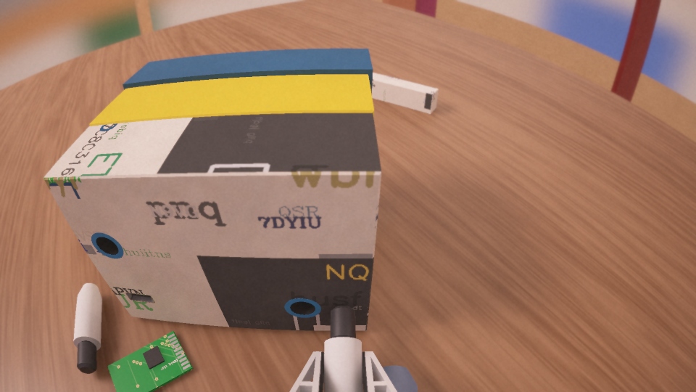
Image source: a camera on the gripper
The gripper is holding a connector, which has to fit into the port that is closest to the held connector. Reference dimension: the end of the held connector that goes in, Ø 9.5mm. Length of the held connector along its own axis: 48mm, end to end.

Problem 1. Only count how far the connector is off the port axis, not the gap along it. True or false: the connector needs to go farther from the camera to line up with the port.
True
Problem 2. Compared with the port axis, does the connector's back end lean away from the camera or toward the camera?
away
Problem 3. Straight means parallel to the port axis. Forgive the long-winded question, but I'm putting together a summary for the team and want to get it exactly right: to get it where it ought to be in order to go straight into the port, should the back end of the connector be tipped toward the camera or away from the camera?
Toward
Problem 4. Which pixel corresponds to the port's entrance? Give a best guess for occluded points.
(302, 308)
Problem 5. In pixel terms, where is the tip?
(342, 309)
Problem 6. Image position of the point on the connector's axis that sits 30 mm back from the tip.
(343, 384)
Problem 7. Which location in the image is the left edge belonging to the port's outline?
(290, 307)
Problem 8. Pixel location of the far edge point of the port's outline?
(303, 314)
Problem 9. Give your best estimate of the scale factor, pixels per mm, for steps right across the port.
2.6
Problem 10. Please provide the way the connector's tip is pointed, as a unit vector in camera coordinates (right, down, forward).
[-0.01, -0.75, 0.66]
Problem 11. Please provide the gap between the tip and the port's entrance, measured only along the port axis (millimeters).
1 mm
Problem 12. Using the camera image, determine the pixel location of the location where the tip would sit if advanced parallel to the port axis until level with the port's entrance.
(342, 307)
